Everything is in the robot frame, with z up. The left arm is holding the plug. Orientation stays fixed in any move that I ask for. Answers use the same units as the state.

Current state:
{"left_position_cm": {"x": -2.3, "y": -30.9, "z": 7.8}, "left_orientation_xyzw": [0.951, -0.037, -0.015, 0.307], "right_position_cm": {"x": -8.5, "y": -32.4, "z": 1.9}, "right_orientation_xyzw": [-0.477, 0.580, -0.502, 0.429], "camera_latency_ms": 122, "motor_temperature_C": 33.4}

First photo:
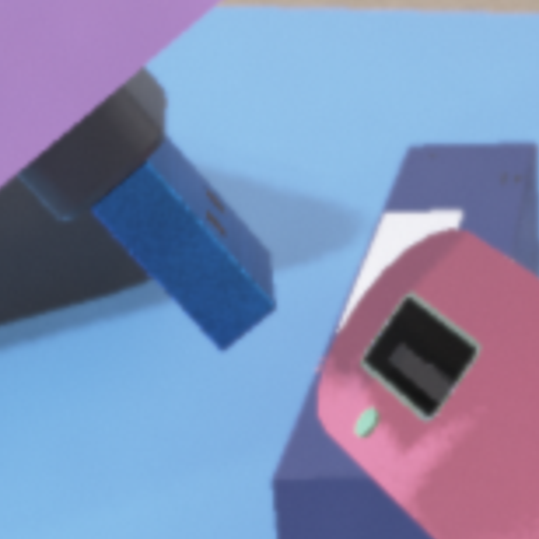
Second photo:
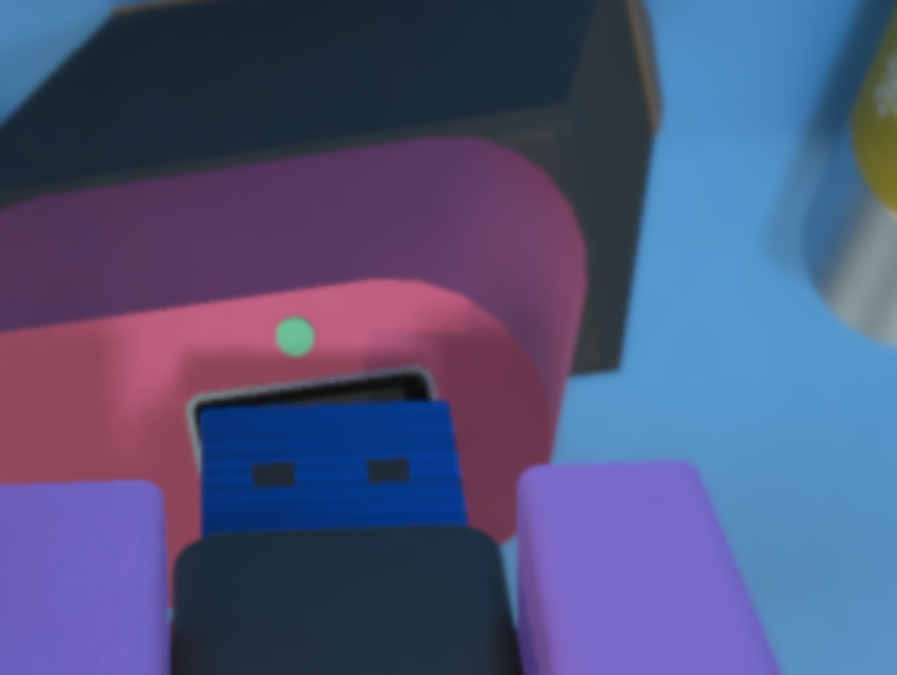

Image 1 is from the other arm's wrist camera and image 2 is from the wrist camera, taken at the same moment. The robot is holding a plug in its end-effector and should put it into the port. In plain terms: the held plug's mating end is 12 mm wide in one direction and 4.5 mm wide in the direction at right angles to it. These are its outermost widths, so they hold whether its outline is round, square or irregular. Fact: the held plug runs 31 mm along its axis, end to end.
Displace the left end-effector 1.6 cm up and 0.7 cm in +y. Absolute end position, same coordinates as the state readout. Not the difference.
{"x": -2.3, "y": -30.2, "z": 9.4}
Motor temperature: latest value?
33.4 C
